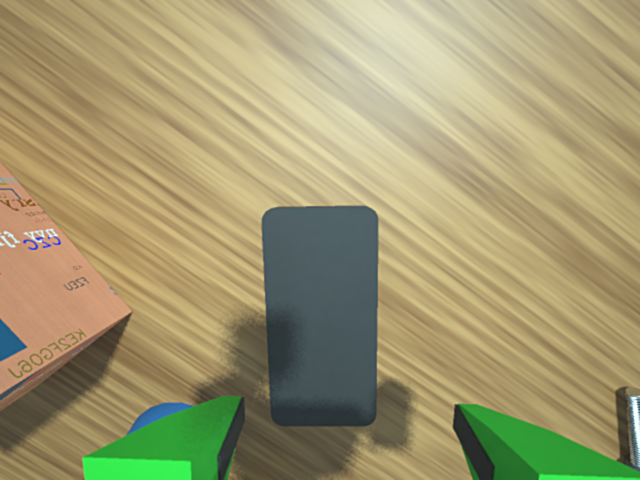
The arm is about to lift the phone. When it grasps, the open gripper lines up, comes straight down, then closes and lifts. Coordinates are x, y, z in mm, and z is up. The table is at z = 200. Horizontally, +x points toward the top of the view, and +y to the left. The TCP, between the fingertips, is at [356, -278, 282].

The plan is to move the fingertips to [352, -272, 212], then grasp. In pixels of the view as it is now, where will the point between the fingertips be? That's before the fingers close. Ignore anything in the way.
[330, 339]

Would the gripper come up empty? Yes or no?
Yes

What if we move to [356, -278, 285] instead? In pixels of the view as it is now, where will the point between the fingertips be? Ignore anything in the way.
[348, 418]

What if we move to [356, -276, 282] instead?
[343, 411]
